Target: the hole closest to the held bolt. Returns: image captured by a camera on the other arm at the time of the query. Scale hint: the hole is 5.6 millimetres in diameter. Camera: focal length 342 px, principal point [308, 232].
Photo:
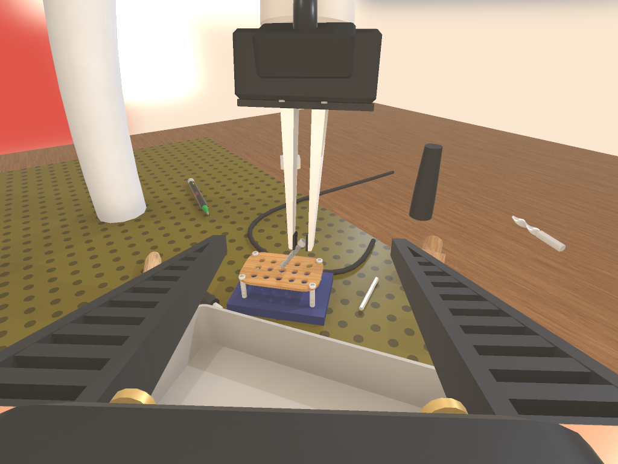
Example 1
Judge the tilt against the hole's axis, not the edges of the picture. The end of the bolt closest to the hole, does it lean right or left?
It leans left.

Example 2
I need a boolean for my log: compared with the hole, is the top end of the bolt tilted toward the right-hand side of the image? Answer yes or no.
yes

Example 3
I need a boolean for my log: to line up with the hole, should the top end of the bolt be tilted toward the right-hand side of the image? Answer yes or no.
no

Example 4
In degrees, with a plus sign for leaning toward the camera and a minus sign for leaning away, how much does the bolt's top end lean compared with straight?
+8.5°
